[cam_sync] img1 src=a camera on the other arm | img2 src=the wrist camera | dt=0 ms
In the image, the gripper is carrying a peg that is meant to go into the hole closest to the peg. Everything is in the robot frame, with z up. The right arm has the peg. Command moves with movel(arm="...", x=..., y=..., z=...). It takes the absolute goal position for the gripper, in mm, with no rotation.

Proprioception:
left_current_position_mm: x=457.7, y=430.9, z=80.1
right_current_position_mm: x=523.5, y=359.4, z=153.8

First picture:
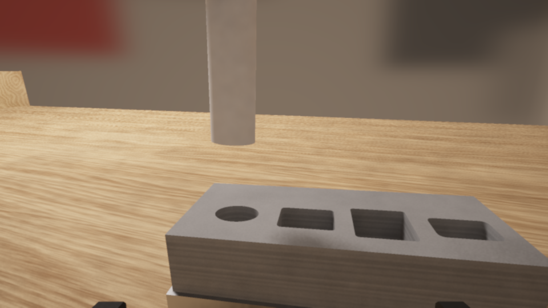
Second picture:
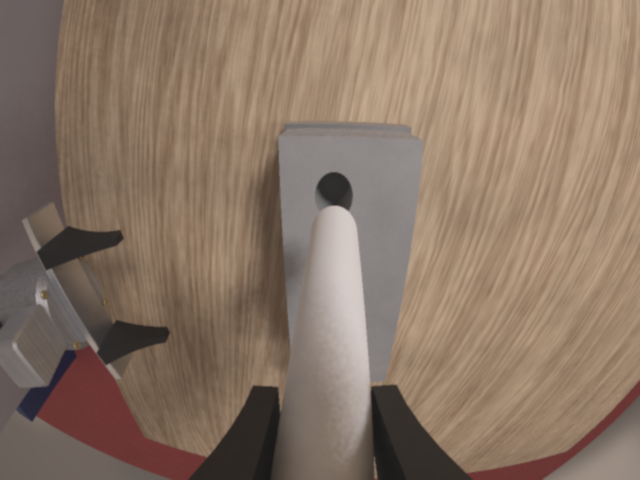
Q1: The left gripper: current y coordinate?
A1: 430.9
